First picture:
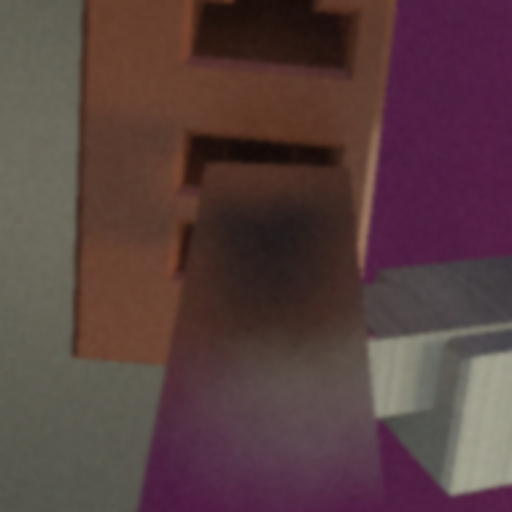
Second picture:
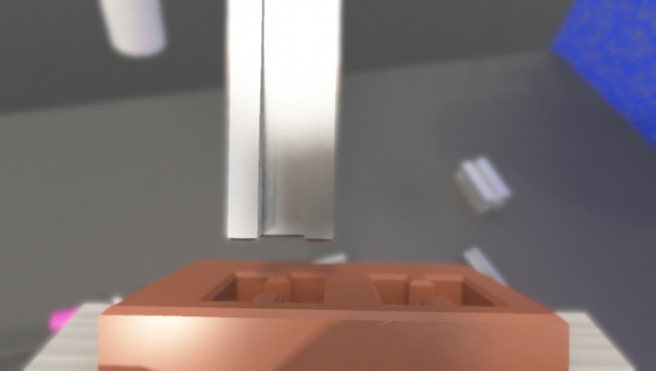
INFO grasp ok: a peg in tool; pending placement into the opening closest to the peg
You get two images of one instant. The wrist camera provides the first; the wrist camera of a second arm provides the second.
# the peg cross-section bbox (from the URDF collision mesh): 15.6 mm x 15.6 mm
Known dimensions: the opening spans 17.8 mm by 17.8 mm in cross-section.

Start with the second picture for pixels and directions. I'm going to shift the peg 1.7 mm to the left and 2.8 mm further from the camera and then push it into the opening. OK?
No. Turn the peg 3° clockwise, as seen from its tail end. Then make that move, and slide it straight in.
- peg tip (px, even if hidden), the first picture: (275, 229)
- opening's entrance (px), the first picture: (254, 213)
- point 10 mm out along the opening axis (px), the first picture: (251, 247)
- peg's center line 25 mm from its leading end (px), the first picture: (271, 335)
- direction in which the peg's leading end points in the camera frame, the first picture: [0.02, -0.39, 0.92]
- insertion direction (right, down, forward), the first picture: [0.01, -0.39, 0.92]
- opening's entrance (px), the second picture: (274, 284)
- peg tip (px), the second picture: (284, 235)
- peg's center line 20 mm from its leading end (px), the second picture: (286, 117)
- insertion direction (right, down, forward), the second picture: [-0.01, 1.00, -0.01]
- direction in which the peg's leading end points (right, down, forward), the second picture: [-0.01, 1.00, -0.01]
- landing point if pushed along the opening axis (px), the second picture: (284, 289)
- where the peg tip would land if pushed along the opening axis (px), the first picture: (277, 198)

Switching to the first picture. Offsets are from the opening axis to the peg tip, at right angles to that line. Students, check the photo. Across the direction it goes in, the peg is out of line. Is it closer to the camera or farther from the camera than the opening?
Closer

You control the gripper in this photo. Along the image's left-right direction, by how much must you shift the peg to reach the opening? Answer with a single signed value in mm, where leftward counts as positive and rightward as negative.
+2.6 mm

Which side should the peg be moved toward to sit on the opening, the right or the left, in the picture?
left
